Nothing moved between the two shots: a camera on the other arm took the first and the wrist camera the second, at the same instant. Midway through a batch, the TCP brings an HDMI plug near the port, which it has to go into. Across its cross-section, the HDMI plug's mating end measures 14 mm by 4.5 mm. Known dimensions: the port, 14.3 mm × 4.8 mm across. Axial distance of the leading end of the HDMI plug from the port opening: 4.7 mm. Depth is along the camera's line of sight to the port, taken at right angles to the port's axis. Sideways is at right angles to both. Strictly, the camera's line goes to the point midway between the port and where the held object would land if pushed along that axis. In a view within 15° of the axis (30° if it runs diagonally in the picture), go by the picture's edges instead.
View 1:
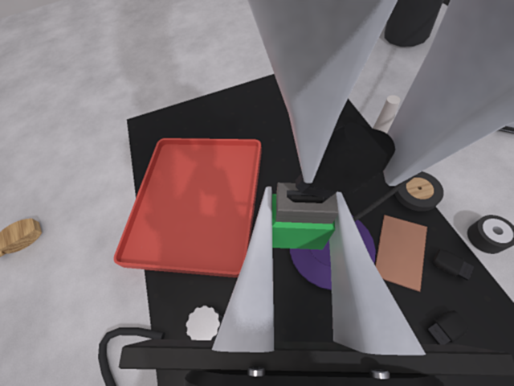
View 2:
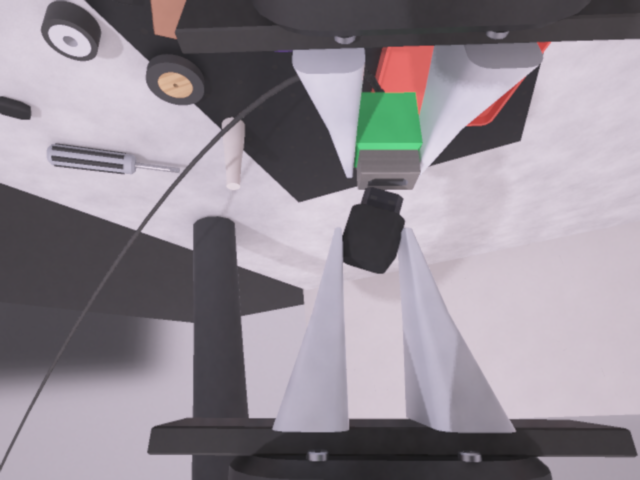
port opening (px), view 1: [307, 196]
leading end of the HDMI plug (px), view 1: [314, 190]
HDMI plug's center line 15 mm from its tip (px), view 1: [339, 167]
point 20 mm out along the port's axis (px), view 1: [318, 163]
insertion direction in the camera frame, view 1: [0.01, 0.49, 0.87]
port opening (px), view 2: [388, 182]
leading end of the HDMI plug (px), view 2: [384, 193]
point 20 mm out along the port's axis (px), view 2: [392, 233]
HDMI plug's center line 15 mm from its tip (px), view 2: [373, 229]
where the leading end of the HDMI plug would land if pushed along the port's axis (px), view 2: [383, 182]
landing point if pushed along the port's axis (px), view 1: [312, 196]

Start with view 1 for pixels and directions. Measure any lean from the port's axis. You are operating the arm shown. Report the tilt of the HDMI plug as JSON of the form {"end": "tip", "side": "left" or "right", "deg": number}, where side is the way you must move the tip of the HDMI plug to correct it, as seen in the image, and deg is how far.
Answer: {"end": "tip", "side": "right", "deg": 17}

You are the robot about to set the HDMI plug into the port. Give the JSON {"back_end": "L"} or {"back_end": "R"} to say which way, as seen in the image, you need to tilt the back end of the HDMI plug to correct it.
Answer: {"back_end": "L"}

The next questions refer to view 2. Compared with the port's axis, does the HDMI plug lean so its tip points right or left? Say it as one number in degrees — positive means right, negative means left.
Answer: 17

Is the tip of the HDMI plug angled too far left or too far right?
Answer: Too far right
